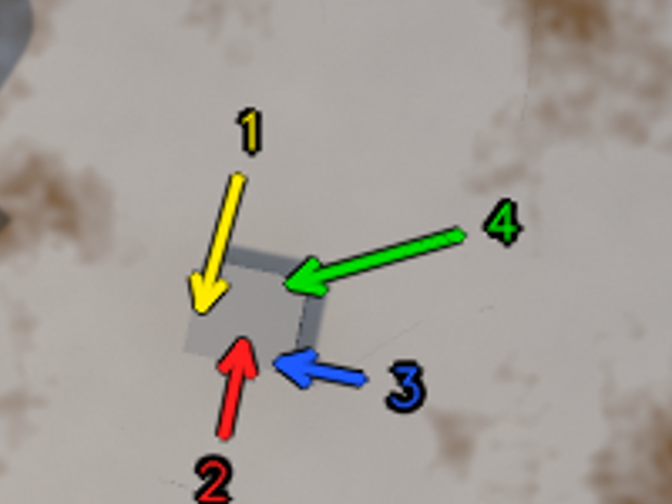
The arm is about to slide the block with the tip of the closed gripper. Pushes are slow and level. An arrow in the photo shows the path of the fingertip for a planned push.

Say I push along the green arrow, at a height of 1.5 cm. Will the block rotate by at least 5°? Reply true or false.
true

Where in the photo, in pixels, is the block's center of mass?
(248, 315)

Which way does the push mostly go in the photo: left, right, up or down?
left

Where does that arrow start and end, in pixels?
From (458, 235) to (291, 283)
